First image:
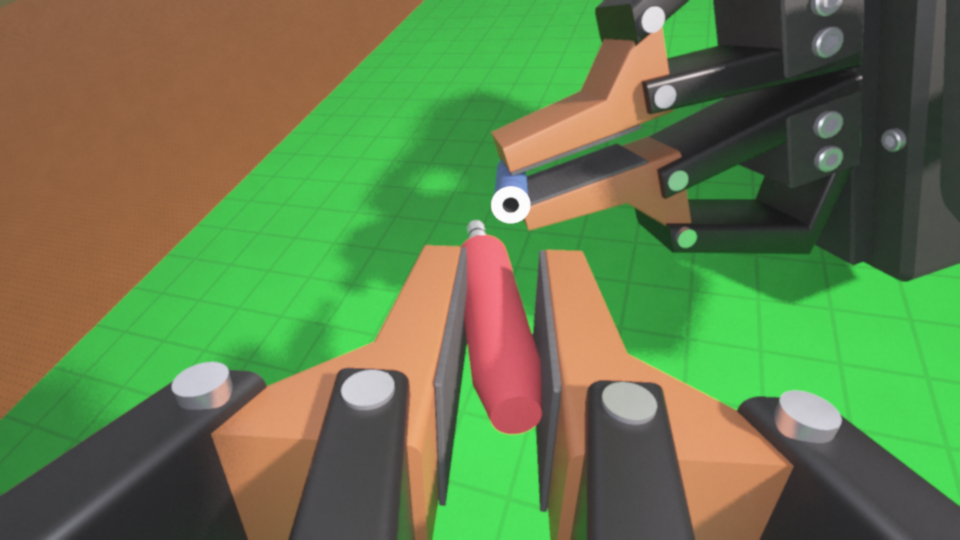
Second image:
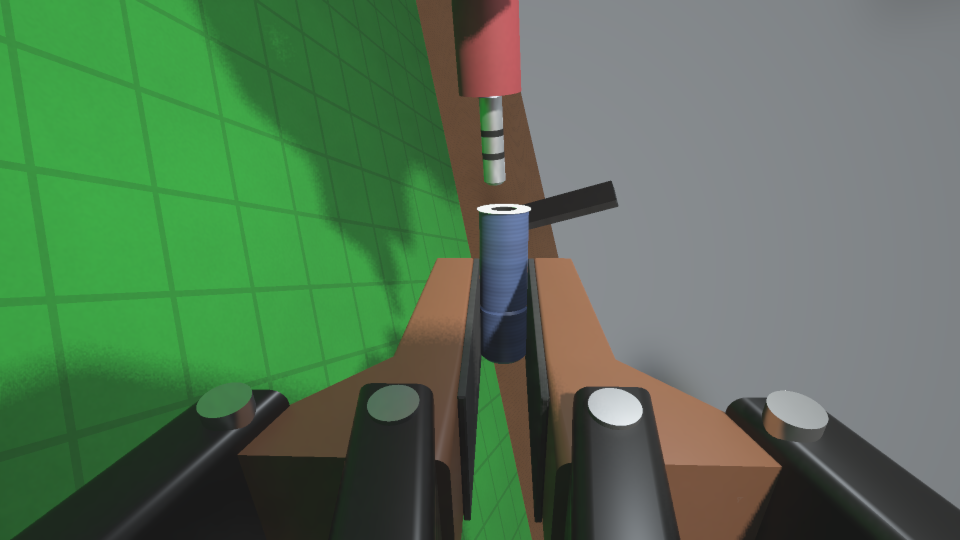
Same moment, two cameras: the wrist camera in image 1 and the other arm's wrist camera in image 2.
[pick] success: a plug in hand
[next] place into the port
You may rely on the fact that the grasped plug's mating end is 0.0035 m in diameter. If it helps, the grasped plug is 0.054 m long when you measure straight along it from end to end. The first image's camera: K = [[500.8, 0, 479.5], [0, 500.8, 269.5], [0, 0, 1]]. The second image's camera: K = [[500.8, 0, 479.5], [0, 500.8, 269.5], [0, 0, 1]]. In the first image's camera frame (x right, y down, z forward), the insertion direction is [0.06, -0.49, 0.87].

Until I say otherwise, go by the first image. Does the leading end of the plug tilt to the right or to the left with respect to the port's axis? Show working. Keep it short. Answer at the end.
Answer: Leading end at (475, 226)
50 mm back along its center line: (510, 391)
If it were straight, that would be at (449, 392)
The difference has a component of 61.2 px to the right
At about 7.99 px/mm, that's 61.2 / 7.99 = 7.7 mm
Its back end leans asin(7.7 / 50) = 9° that way, so its leading end points to the left
Final answer: Left
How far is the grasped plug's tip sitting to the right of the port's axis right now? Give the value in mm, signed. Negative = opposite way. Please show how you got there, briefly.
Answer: Leading end at (475, 226), port at (510, 205)
Gap along the axis ≈ 2.7 mm
Pushed straight in, it lands at (476, 221)
Its miss has a component of 32.9 px to the left
Scale that way ≈ 4.67 px/mm
Offset = 32.9 / 4.67 = 7.0 mm
Final answer: -7.0
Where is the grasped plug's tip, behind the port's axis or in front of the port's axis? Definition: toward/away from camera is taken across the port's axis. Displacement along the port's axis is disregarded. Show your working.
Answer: The first image: leading end at (475, 226), port at (510, 205)
The second image: leading end at (494, 183), port at (503, 208)
Let g be the gap along the axis, d the offset away from the first image's camera, and s the offset to the right in the first image
s ≈ -7.1 mm
In the first image it looks 4.6 mm out along the axis: 0.37 g + 0.92 d + 0.08 s = 4.6
In the second image it looks 4.1 mm out along the axis: 0.98 g + 0.07 d - 0.17 s = 4.1
Solving: g = 2.6 mm, d = 4.6 mm
Final answer: Behind
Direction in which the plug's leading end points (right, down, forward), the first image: [-0.10, -0.49, 0.87]
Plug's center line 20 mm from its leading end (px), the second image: (487, 49)
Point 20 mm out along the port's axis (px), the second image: (504, 63)
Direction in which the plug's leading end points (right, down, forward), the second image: [0.07, 0.90, 0.43]
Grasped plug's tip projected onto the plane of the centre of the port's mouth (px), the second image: (494, 199)
